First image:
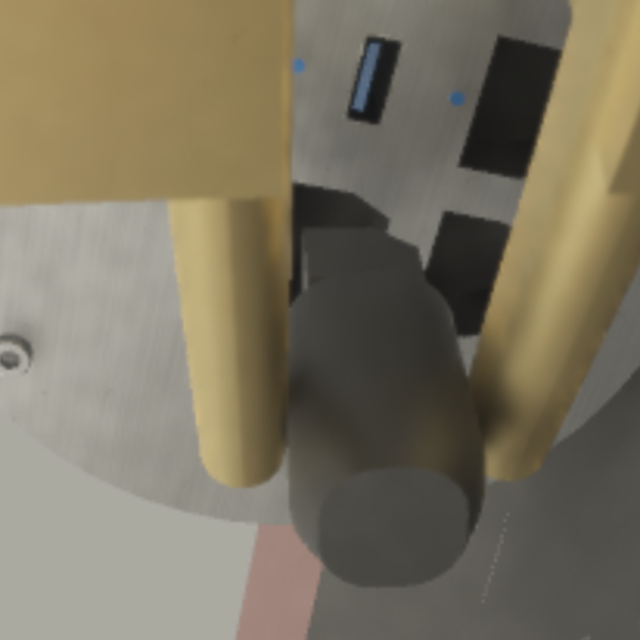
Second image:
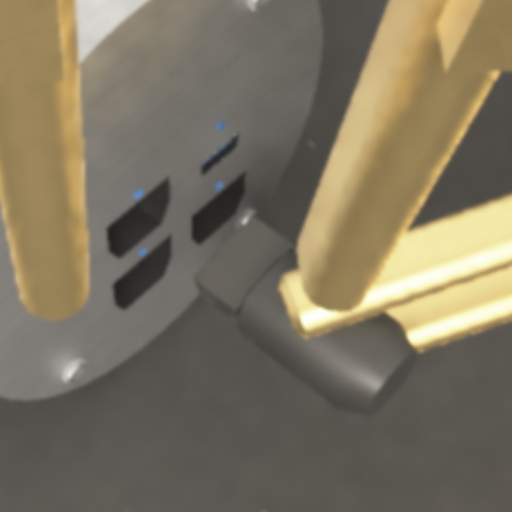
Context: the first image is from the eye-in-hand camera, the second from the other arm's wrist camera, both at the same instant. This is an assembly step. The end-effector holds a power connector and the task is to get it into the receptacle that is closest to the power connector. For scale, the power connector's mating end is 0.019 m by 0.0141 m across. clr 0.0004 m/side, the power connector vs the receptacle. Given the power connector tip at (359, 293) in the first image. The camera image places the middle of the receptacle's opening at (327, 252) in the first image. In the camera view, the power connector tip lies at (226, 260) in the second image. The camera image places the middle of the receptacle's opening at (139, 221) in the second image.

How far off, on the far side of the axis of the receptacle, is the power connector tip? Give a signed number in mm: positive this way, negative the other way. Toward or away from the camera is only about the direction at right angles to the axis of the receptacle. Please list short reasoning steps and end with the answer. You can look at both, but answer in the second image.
The second image: tip at (226, 260), receptacle at (139, 221)
The first image: tip at (359, 293), receptacle at (327, 252)
Let g be the gap along the axis, d the offset away from the second image's camera, and s the offset downward in the second image
s ≈ -4.8 mm
In the second image it looks 20.3 mm out along the axis: 0.89 g + 0.45 d = 20.3
In the first image it looks 3.5 mm across the axis (right is positive): 0.99 d + 0.15 s = 3.5
Solving: g = 20.7 mm, d = 4.3 mm
=> +4.3
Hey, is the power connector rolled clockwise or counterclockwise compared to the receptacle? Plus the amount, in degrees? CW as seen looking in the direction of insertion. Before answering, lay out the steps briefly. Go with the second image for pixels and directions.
Across its tip, its midline runs from (198, 291) to (255, 229)
Matched to the receptacle, that would run from (197, 286) to (255, 234)
So it's rolled about 13° counterclockwise
=> 13° counterclockwise
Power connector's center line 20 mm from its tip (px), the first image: (373, 385)
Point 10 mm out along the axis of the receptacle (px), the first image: (331, 289)
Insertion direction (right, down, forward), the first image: [-0.02, -0.60, 0.80]
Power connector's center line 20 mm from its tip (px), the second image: (297, 313)
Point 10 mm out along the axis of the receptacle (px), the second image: (171, 246)
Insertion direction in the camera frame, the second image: [-0.70, -0.56, 0.44]
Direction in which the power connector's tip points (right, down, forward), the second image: [-0.70, -0.56, 0.44]
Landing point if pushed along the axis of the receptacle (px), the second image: (159, 209)
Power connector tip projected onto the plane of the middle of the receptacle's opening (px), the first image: (348, 216)
